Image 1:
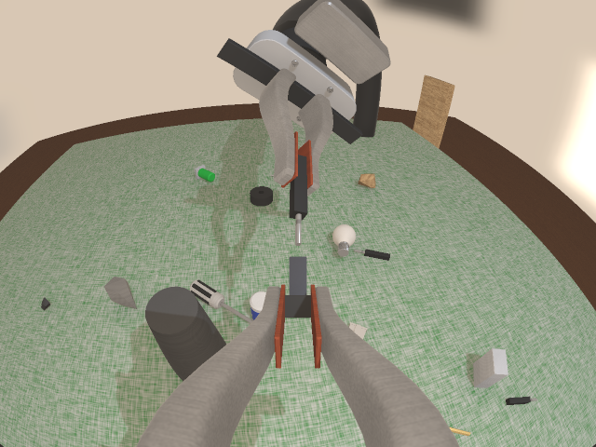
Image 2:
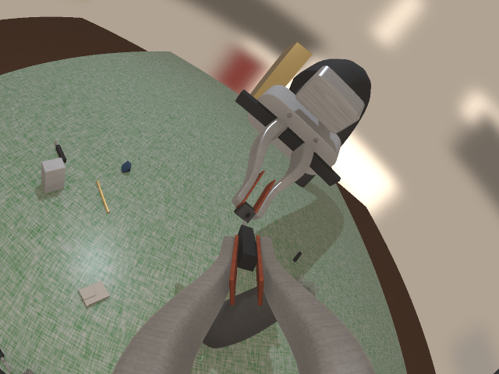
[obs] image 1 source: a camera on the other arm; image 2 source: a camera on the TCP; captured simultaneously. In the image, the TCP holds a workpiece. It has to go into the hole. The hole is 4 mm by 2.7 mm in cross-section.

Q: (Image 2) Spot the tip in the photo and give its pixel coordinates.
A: (244, 223)
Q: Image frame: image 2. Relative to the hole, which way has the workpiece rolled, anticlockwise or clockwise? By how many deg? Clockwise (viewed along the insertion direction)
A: Hard to tell from this view: somewhere between 12° clockwise and 29° anticlockwise. A closer look or another angle would help.
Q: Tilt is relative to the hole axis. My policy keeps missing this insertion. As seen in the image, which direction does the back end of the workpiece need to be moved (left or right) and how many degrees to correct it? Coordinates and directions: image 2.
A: Right, 5 degrees
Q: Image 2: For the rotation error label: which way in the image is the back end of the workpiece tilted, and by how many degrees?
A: Left, 5°
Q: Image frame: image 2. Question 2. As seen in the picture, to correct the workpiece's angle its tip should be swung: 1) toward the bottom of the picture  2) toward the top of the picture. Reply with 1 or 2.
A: 1
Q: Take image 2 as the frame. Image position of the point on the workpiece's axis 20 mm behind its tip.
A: (245, 235)
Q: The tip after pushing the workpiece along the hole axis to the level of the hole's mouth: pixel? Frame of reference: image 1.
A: (298, 261)
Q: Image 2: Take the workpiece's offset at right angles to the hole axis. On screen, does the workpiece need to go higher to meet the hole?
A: Yes
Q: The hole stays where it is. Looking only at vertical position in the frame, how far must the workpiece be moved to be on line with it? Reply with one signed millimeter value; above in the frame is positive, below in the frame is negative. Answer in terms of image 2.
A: +3.6 mm
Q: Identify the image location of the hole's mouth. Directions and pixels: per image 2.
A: (247, 215)
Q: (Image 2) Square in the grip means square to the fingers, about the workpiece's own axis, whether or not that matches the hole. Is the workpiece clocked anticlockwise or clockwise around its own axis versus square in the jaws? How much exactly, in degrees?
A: Unclear from this view: probably between 49° clockwise and 8° clockwise. A closer look or another angle would help.
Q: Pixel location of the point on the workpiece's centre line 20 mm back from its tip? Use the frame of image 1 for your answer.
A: (298, 205)
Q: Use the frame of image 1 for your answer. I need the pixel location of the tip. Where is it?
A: (298, 244)
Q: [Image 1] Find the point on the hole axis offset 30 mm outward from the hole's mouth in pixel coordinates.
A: (298, 193)
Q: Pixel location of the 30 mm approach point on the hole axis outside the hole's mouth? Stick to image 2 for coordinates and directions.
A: (255, 226)
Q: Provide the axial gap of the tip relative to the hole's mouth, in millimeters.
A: 7.5
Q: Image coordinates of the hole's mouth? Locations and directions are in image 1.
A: (298, 258)
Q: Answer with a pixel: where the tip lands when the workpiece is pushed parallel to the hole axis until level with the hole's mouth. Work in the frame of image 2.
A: (242, 221)
